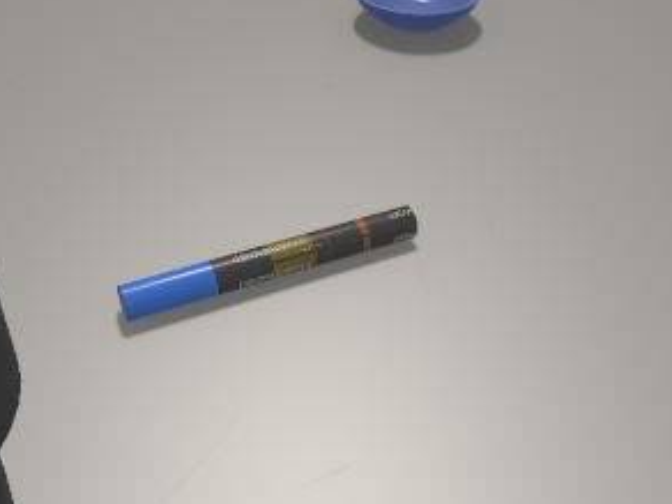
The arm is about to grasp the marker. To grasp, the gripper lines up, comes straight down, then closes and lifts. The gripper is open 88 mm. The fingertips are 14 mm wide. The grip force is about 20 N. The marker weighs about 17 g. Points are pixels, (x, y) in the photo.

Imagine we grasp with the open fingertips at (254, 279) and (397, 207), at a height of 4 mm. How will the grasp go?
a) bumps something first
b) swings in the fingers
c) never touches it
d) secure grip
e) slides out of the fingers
a
